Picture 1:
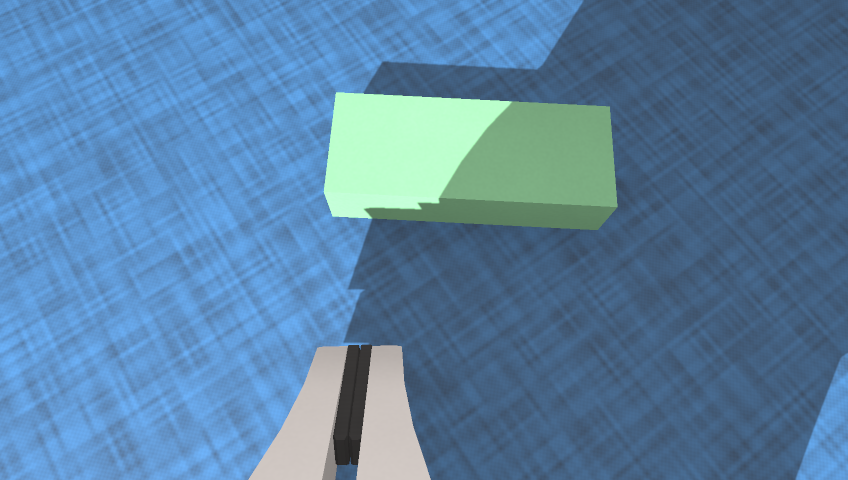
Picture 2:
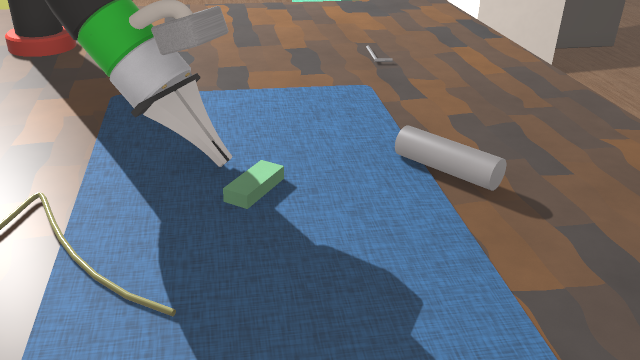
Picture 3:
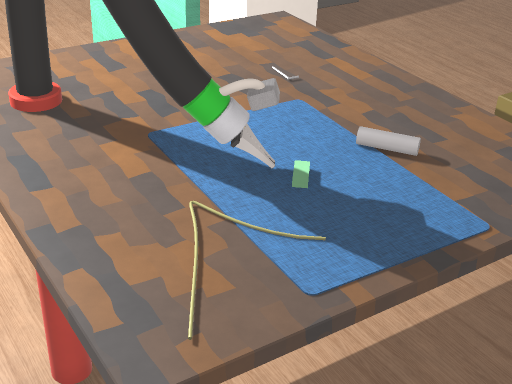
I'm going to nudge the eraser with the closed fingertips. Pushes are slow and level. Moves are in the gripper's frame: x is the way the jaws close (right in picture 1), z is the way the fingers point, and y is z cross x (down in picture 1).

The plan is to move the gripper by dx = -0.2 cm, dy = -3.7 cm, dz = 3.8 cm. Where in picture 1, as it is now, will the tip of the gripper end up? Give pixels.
[357, 116]

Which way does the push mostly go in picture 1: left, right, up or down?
up

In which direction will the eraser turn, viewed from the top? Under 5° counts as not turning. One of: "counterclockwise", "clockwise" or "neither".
clockwise
